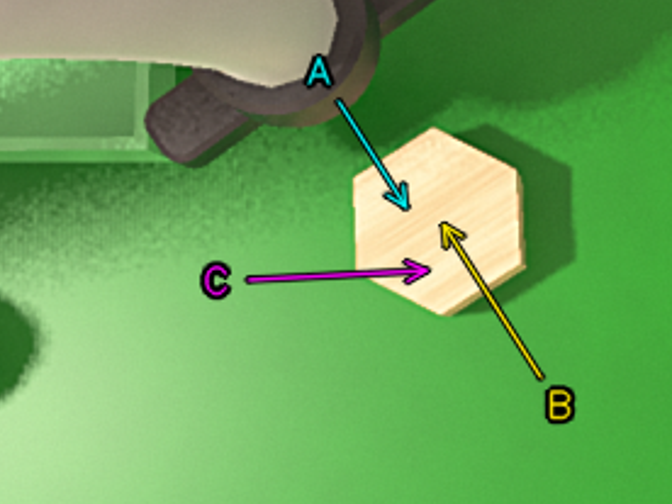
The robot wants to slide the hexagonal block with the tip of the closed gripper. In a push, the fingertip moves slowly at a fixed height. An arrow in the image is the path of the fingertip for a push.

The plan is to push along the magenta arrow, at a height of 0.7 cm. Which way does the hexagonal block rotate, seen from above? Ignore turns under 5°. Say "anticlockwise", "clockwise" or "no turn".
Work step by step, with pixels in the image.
The push goes from (248, 279) to (426, 270).
In the image, it goes mostly right.
The center of mass is at (441, 223).
The push's line passes below the center of mass.
Pushing right, below the center of mass, turns it counterclockwise.
Answer: anticlockwise
